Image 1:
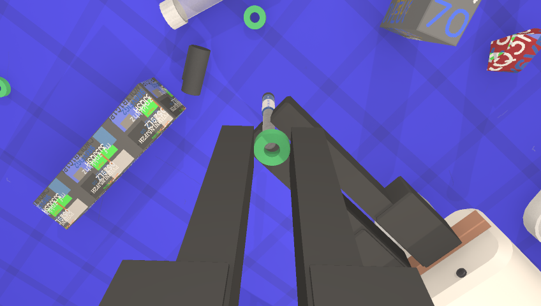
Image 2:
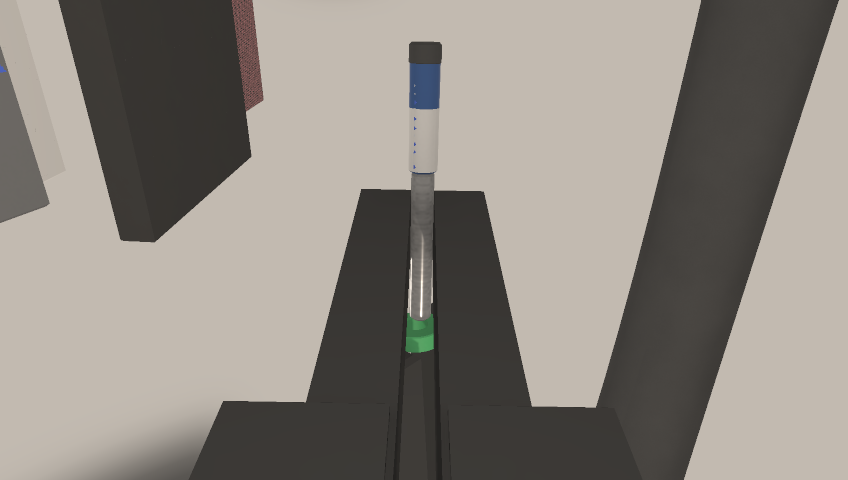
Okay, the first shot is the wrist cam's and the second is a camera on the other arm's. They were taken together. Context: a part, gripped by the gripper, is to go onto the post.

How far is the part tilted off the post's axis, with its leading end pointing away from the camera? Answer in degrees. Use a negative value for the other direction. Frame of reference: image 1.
-3.9

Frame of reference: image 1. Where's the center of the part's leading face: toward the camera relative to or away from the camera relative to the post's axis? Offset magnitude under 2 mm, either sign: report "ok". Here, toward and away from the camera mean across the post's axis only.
ok

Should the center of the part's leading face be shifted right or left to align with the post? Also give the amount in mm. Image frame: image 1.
1 mm left

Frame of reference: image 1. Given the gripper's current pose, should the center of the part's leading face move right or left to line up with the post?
Left
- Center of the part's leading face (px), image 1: (272, 144)
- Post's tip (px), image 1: (268, 143)
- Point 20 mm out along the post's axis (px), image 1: (269, 163)
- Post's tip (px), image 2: (420, 317)
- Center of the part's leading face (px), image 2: (416, 324)
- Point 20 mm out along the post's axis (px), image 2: (419, 374)
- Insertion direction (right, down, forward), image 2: [0.02, -0.93, -0.37]
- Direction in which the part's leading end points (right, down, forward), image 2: [-0.05, -0.94, -0.34]
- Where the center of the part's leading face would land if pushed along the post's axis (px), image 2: (416, 318)
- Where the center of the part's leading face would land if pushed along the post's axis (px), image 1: (272, 143)

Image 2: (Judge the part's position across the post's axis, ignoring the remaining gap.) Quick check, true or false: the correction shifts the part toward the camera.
False

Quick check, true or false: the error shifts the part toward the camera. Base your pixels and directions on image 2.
True

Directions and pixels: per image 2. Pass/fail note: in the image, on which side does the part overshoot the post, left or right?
Left
